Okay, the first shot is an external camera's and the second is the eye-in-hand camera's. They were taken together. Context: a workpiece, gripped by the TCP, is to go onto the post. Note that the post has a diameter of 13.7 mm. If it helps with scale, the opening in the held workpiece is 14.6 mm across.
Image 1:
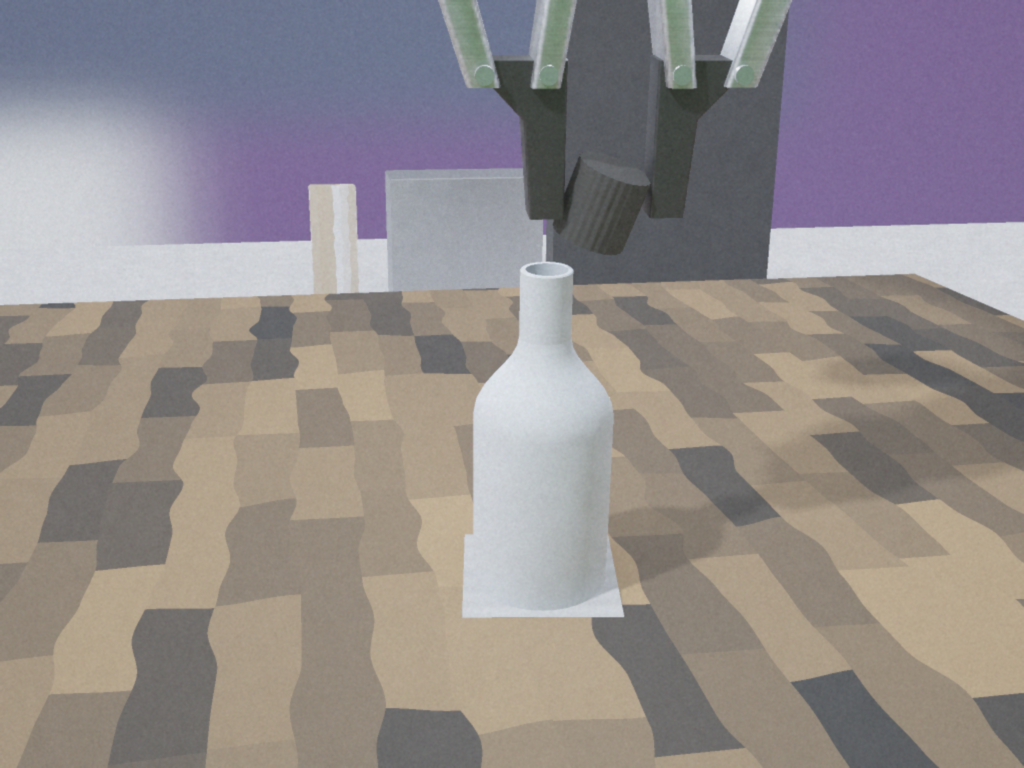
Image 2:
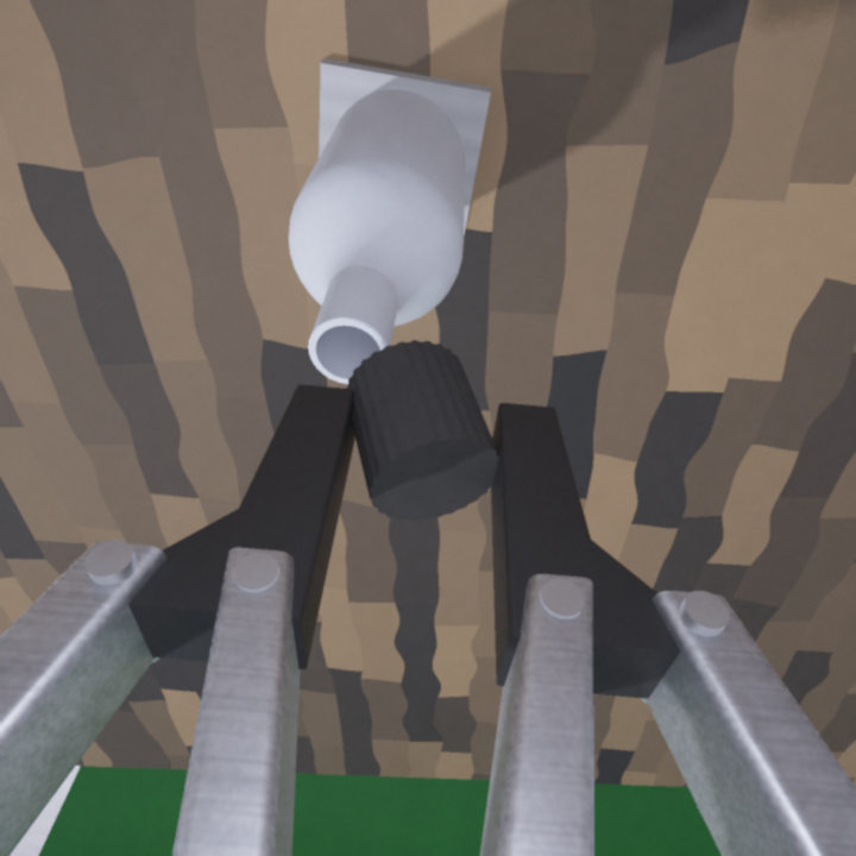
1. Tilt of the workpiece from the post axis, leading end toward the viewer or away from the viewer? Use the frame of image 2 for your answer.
toward

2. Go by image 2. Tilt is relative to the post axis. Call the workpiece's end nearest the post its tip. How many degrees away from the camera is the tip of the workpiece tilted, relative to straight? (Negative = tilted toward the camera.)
-5°

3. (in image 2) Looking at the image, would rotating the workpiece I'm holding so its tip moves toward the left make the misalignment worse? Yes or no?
Yes

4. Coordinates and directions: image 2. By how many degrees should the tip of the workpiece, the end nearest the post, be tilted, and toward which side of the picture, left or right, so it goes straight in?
19° to the right

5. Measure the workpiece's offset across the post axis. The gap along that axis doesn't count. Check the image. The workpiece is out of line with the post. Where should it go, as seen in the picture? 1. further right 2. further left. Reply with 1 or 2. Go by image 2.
2

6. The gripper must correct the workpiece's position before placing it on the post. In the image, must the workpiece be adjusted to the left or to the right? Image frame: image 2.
To the left
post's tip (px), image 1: (546, 269)
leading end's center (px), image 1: (587, 237)
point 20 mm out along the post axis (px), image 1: (548, 192)
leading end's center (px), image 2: (405, 386)
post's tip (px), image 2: (348, 353)
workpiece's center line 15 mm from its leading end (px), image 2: (428, 458)
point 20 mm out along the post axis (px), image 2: (328, 432)
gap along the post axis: 8.3 mm
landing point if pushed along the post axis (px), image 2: (409, 356)
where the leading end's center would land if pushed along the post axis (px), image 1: (586, 268)
